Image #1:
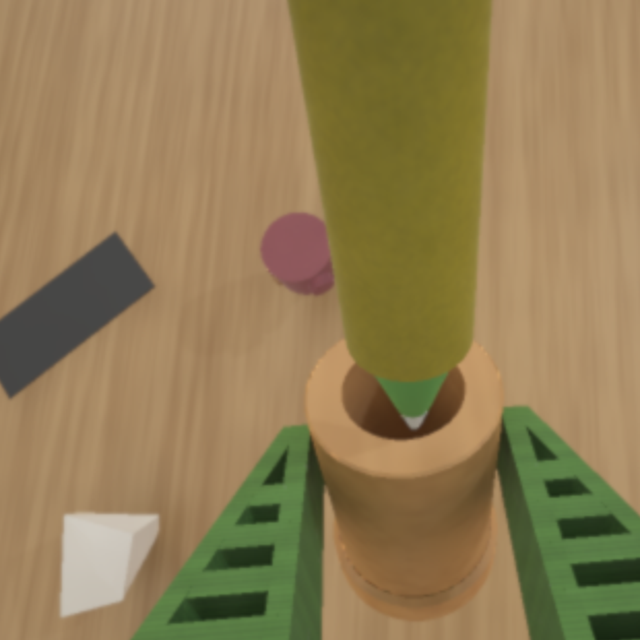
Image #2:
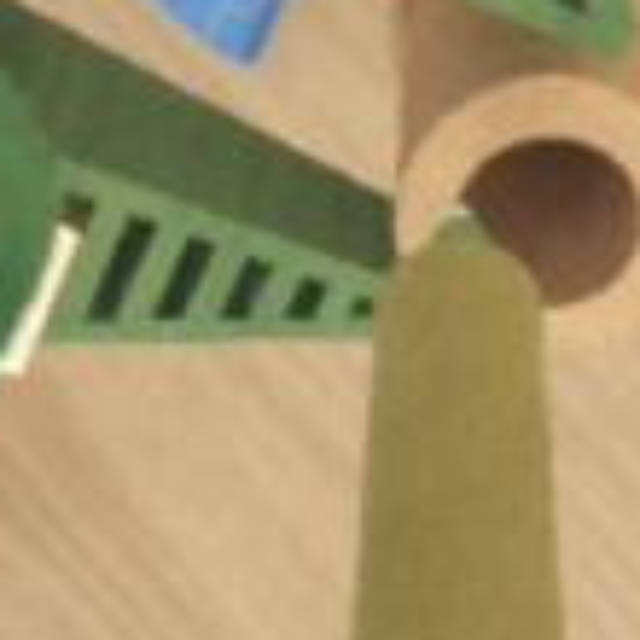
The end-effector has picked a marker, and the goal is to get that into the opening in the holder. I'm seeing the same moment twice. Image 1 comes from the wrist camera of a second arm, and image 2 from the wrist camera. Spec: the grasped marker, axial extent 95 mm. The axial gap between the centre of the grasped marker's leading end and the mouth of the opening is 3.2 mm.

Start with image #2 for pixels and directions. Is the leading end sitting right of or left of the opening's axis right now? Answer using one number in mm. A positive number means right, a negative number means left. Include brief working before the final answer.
Leading end at (459, 212), opening at (547, 226)
Gap along the axis ≈ 3.2 mm
Pushed straight in, it lands at (458, 194)
Its miss has a component of 87.1 px left
Scale that way ≈ 11.01 px/mm
Offset = 87.1 / 11.01 = 7.9 mm
Final answer: -7.9
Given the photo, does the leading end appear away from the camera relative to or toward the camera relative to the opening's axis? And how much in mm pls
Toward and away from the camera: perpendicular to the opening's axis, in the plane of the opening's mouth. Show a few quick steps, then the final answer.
Image #2: leading end at (459, 212), opening at (547, 226)
Image #1: leading end at (414, 424), opening at (403, 387)
Let g be the gap along the axis, d the offset away from image #2's camera, and s the offset to the right in image #2
s ≈ -7.9 mm
In image #2 it looks -2.0 mm out along the axis: 0.49 g + 0.87 d + 0.05 s = -2.0
In image #1 it looks 1.0 mm across the axis (right is positive): 0.85 d - 0.53 s = 1.0
Solving: g = 3.4 mm, d = -3.7 mm
Final answer: toward, 3.7 mm
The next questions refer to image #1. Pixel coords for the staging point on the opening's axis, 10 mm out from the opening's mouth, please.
(398, 338)
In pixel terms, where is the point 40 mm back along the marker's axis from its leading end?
(397, 121)
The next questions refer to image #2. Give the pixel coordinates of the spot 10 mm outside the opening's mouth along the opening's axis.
(553, 283)
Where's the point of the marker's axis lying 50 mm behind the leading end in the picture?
(457, 589)
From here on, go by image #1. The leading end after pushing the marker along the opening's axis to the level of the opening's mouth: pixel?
(415, 438)
